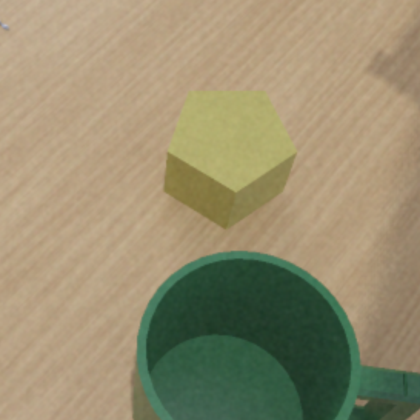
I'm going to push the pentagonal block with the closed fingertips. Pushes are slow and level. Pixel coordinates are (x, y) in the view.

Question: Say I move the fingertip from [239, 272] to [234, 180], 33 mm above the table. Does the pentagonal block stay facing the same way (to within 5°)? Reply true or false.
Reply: true

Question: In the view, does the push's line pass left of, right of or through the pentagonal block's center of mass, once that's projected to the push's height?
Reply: Through it

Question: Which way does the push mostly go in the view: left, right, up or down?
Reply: up
